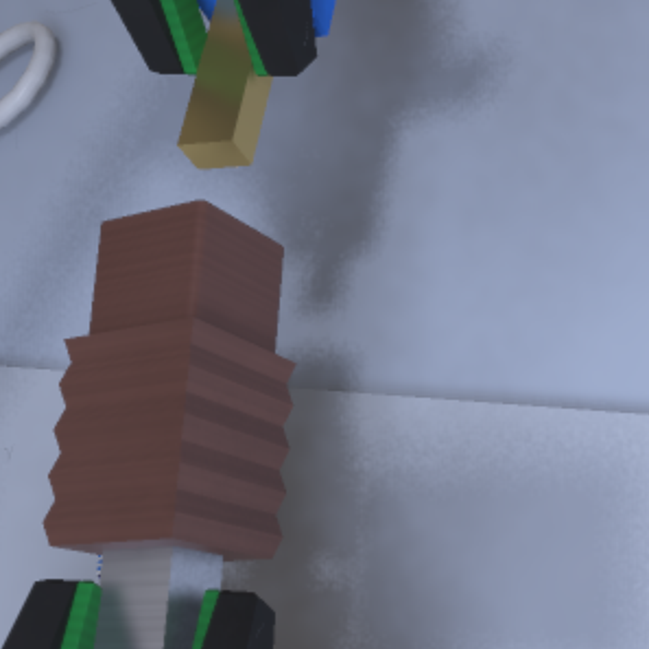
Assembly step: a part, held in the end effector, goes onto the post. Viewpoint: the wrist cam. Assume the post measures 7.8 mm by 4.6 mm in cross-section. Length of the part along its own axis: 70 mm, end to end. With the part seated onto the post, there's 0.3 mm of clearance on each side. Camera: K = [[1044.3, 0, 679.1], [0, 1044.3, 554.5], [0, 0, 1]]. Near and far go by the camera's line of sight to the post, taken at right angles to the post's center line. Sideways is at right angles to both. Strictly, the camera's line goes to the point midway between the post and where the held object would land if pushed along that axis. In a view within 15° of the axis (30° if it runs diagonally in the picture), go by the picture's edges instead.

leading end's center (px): [195, 234]
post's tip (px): [214, 155]
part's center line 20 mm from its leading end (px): [180, 387]
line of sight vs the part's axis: 67°
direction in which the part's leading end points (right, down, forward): [0.02, -0.99, 0.16]
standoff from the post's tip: 12.2 mm
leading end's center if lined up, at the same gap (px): [194, 234]
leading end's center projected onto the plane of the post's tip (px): [215, 155]
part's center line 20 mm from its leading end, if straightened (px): [159, 374]
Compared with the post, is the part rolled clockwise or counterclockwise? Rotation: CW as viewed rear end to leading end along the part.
counterclockwise
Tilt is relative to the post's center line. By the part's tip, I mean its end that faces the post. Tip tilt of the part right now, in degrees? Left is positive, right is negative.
+7°
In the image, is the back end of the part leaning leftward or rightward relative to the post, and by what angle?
Rightward, 7°
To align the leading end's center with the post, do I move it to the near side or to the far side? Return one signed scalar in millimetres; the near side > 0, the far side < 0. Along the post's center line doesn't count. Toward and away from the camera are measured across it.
0.0
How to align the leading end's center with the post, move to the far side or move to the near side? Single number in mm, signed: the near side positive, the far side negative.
0.0
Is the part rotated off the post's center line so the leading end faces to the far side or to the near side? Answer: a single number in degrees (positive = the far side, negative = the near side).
-8
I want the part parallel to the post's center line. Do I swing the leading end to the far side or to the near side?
far side
